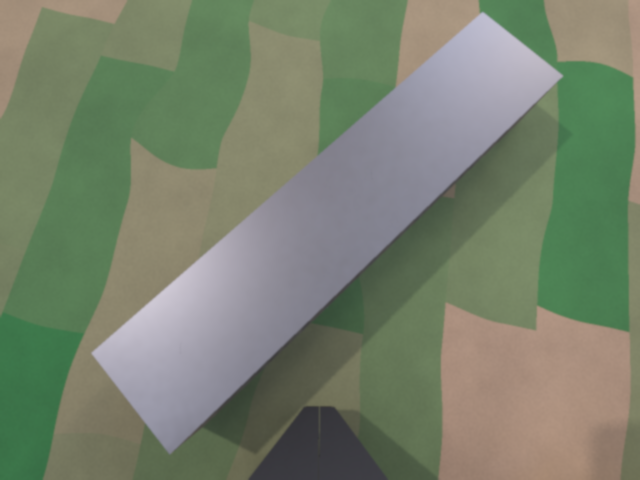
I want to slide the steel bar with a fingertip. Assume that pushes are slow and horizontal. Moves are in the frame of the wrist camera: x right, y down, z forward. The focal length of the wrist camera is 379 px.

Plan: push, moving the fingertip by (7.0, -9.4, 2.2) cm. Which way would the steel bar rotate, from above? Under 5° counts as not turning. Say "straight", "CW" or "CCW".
straight

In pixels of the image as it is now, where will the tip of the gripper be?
(506, 133)
